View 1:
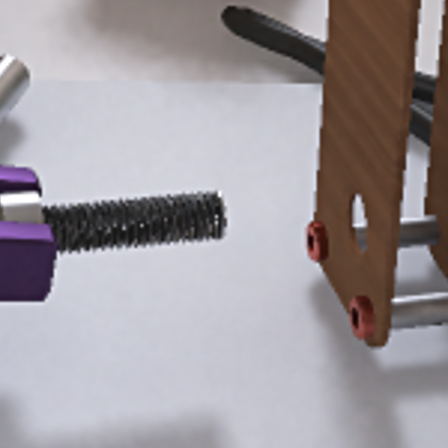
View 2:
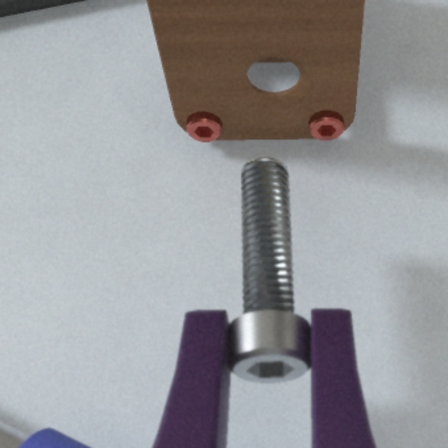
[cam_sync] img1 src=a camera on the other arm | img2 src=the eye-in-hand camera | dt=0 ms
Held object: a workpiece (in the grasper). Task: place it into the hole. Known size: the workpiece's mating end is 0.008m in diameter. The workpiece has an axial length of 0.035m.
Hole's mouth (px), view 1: [352, 223]
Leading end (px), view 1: [219, 215]
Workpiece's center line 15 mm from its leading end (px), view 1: [126, 223]
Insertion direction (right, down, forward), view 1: [0.97, -0.07, 0.23]
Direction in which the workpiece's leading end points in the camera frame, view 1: [0.97, -0.06, 0.25]
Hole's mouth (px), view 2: [273, 81]
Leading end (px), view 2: [264, 171]
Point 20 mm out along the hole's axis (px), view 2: [274, 174]
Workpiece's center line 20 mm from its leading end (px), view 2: [267, 277]
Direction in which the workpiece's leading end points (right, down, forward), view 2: [-0.06, -0.92, 0.40]
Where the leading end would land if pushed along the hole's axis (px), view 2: [264, 68]
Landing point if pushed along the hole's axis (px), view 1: [351, 202]
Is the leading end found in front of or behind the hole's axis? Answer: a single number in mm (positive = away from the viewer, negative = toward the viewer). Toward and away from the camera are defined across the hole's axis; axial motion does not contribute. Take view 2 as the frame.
-2.9
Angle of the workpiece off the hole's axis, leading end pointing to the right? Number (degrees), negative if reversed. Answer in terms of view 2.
-1.1
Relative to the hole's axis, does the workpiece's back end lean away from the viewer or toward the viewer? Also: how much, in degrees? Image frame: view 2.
1.0° toward
